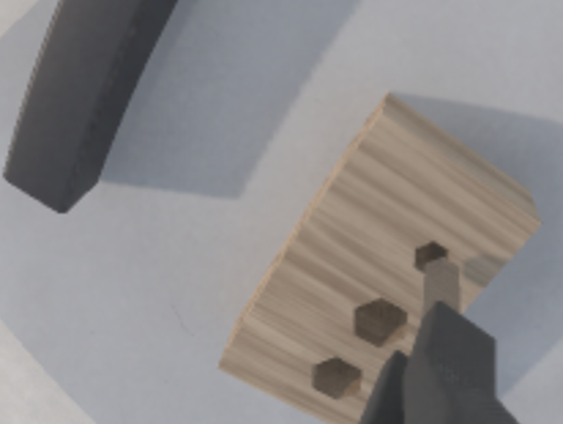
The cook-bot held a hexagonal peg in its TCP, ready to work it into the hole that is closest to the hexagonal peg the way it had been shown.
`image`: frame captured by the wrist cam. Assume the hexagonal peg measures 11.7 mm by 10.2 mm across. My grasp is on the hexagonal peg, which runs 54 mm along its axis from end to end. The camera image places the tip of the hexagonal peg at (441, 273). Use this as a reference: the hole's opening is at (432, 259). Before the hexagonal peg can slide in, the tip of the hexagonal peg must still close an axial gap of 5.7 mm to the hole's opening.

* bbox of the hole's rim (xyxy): [414, 243, 450, 275]
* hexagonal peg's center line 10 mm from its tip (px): (441, 290)
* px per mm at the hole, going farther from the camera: 2.8
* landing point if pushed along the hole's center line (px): (440, 264)
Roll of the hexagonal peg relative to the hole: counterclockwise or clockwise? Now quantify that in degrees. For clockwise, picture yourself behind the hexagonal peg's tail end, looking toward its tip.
0°
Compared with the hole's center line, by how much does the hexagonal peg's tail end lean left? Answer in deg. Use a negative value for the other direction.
+2
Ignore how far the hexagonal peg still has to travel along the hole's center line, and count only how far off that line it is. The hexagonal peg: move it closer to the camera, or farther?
Closer
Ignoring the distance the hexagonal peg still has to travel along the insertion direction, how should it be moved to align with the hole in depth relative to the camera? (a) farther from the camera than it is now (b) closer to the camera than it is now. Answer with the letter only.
b
